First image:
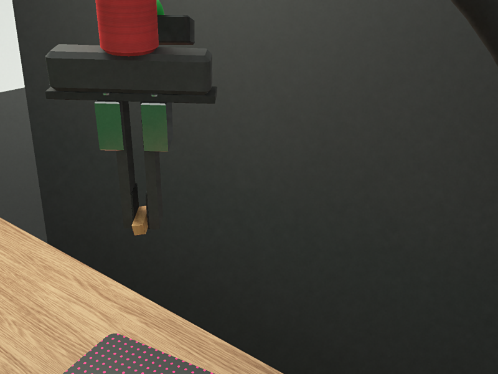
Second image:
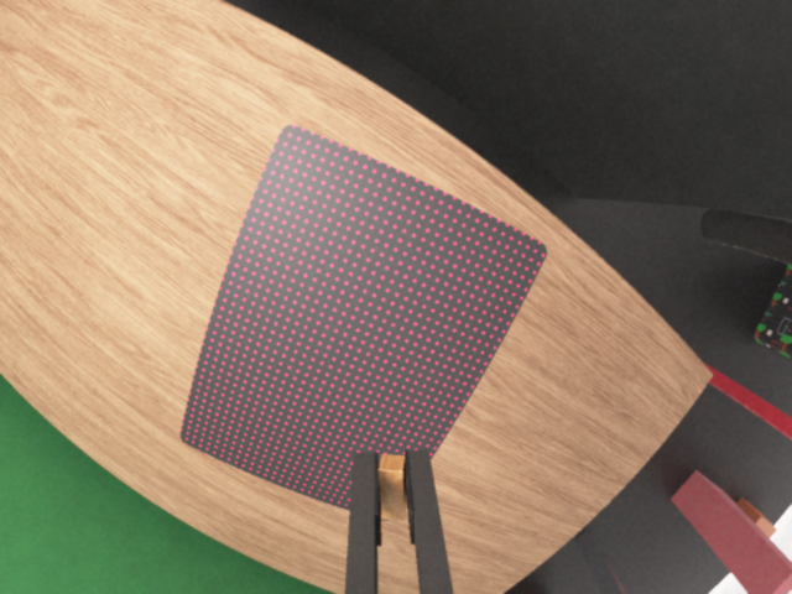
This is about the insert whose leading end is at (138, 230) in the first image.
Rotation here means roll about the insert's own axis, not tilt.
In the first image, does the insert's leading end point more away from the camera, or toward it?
Toward

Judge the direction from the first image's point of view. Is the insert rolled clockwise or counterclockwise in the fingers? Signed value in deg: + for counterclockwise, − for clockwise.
10

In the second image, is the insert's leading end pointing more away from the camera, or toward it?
Away
